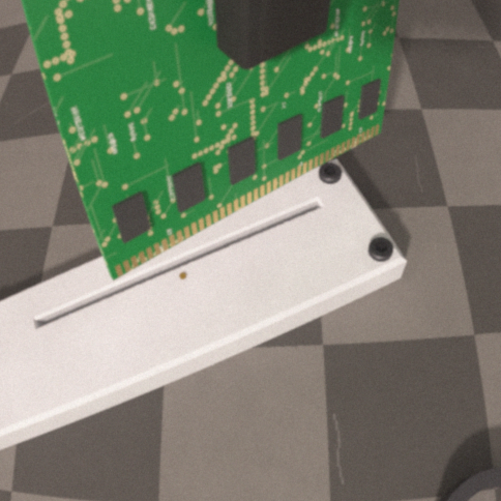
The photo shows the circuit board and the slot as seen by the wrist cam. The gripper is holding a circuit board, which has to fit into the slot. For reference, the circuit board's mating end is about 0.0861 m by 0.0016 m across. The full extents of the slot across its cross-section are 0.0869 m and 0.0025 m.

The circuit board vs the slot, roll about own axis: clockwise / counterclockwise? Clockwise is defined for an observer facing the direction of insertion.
Counterclockwise
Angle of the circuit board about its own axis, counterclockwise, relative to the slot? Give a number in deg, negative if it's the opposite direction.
14
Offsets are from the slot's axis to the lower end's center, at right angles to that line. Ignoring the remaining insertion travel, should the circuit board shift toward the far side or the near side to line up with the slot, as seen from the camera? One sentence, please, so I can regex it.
It should shift toward the near side.
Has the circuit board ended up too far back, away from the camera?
Yes
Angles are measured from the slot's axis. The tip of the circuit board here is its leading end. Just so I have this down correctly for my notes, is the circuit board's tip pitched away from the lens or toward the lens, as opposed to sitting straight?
Toward
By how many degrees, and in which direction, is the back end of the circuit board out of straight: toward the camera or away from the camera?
10°, away from the camera
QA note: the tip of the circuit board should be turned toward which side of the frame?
Right
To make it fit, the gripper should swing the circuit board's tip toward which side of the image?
Right
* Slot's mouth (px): [177, 262]
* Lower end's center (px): [263, 194]
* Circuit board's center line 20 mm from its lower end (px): [262, 129]
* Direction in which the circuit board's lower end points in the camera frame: [0.03, 0.65, 0.76]
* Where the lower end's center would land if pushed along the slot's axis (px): [267, 229]
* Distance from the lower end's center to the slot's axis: 27 mm
